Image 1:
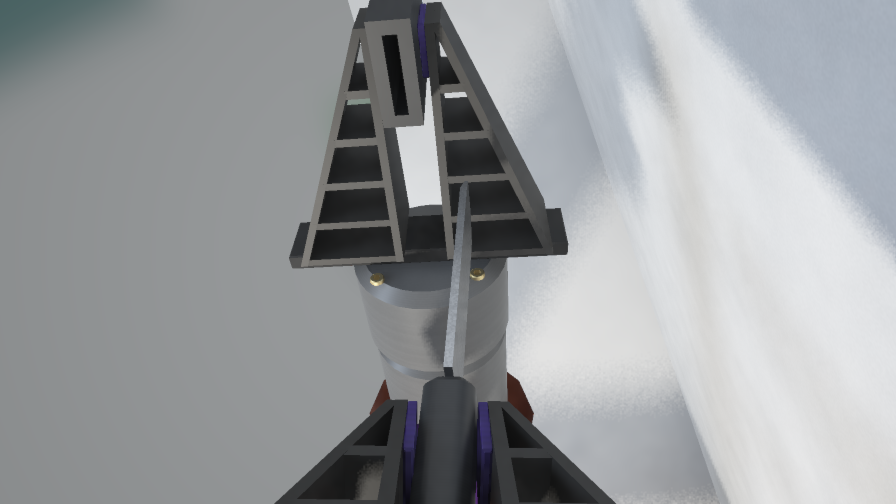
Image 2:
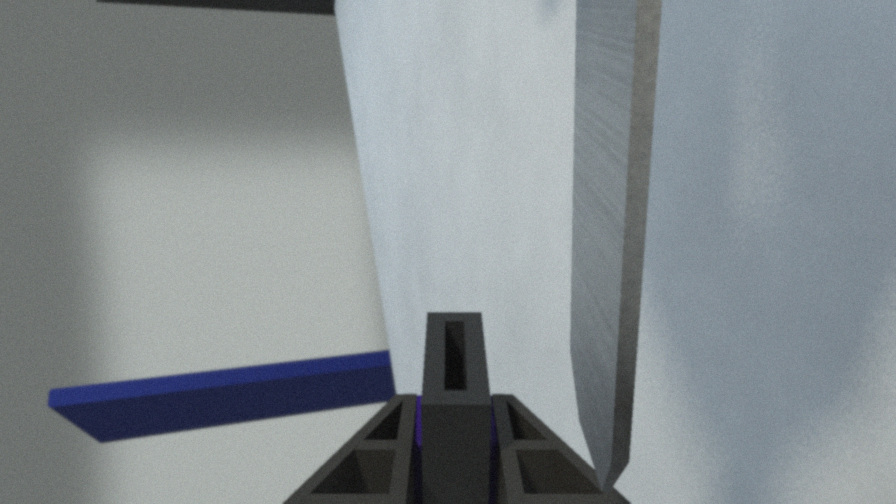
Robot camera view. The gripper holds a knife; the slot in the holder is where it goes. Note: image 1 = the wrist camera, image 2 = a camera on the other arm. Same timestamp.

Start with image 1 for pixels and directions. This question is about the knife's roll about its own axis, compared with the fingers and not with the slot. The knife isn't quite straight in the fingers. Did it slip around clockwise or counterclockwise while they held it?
It slipped around counterclockwise, 6 degrees.

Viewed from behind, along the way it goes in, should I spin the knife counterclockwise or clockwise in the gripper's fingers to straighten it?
clockwise
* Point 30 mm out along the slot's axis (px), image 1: (386, 147)
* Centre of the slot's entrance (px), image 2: (455, 352)

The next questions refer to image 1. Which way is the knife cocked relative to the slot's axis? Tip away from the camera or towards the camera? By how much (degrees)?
1° towards

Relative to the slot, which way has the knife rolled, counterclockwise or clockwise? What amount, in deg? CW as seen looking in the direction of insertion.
1° counterclockwise
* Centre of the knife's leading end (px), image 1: (467, 197)
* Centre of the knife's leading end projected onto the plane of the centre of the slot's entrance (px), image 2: (587, 503)
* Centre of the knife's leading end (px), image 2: (593, 453)
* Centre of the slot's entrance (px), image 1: (395, 77)
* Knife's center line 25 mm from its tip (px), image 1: (462, 261)
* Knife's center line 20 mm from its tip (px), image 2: (599, 304)
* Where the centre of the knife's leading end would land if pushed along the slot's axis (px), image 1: (467, 180)
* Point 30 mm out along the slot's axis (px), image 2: (456, 188)

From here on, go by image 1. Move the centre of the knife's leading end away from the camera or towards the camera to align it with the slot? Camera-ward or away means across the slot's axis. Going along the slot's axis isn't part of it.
Towards

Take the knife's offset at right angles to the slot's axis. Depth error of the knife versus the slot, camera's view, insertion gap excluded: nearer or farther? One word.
farther
